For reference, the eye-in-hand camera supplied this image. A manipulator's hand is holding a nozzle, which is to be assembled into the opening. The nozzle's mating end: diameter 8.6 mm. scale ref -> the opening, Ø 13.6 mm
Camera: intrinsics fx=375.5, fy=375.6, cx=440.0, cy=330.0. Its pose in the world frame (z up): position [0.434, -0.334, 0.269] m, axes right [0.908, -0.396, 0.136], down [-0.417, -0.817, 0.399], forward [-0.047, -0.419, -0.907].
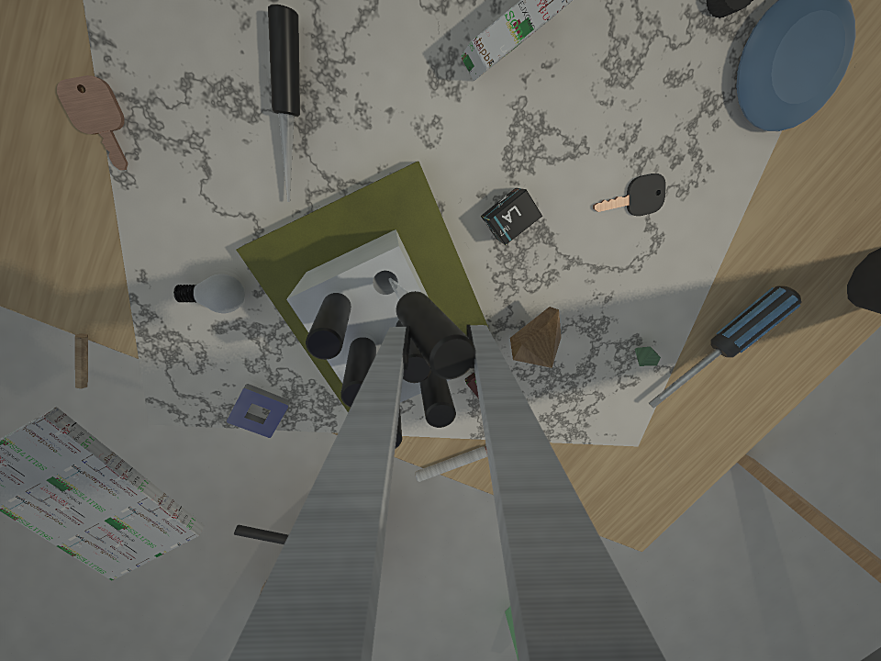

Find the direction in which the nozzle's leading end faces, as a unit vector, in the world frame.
[-0.18, 0.06, -0.98]
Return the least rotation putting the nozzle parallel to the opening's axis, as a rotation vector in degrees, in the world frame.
[-3, -10, 0]
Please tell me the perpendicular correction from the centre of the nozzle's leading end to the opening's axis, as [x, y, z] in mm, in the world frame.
[-3.3, -1.2, 0.0]
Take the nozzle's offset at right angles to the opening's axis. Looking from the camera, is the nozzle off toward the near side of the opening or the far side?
Near side
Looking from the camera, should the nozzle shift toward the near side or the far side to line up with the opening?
Far side
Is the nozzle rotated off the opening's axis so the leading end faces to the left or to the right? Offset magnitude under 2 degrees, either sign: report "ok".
Left
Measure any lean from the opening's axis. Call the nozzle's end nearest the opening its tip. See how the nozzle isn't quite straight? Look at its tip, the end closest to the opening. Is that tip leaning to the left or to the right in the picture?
Left
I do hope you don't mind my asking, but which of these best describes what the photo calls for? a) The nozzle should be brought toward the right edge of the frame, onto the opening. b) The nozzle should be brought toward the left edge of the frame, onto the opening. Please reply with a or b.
b
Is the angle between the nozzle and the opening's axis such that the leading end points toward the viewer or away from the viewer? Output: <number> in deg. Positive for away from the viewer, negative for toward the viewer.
1
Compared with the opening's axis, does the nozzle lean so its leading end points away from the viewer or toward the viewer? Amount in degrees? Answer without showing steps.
1 degree away
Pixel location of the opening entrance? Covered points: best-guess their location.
(385, 282)
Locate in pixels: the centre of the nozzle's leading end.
(390, 279)
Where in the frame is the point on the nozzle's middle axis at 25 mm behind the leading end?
(400, 292)
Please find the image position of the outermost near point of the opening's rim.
(385, 270)
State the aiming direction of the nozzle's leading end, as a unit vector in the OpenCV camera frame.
[-0.32, -0.37, 0.88]
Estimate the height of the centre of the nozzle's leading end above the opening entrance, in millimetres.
2
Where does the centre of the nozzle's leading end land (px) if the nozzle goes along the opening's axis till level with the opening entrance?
(390, 278)
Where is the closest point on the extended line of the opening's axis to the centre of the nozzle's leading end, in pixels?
(385, 284)
